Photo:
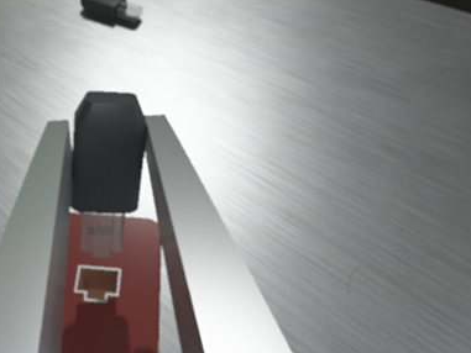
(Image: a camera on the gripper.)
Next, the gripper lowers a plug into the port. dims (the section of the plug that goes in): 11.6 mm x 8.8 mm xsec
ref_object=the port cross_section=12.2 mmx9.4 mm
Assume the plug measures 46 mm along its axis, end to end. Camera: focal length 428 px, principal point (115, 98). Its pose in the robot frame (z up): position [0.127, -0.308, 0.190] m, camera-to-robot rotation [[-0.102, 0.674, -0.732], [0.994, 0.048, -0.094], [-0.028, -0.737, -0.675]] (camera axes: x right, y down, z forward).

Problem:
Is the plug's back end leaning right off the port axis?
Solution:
yes
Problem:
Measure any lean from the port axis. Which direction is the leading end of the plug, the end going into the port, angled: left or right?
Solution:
left
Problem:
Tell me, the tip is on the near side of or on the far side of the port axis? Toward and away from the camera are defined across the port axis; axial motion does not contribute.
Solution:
far side
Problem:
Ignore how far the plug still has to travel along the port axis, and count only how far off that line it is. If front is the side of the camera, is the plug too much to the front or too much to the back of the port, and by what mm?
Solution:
Too much to the back, 4 mm.
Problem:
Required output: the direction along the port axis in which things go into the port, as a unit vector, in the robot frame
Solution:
[0.00, 0.00, -1.00]
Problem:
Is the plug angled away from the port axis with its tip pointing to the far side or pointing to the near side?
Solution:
near side
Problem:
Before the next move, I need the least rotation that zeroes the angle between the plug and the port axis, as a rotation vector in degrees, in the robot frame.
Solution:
[4, 21, 0]
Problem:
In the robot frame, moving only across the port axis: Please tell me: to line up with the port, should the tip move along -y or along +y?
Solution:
-y
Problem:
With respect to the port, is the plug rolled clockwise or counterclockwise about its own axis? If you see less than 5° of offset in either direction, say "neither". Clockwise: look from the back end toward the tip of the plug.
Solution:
counterclockwise
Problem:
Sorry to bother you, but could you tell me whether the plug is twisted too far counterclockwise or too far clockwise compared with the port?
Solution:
Counterclockwise
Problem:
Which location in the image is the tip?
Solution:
(100, 244)
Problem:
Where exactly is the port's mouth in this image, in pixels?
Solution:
(98, 280)
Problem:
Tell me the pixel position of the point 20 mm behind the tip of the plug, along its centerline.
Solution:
(105, 185)
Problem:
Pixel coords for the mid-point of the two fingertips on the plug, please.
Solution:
(107, 136)
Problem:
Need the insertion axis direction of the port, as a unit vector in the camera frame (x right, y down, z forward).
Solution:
[0.03, 0.74, 0.68]
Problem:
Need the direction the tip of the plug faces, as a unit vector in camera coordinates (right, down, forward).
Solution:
[-0.07, 0.92, 0.38]
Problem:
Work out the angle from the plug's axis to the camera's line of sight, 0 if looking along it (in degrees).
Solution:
49°
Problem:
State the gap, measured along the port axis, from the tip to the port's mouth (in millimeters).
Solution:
15 mm
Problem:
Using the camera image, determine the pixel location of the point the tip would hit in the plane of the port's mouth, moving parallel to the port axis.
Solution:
(103, 268)
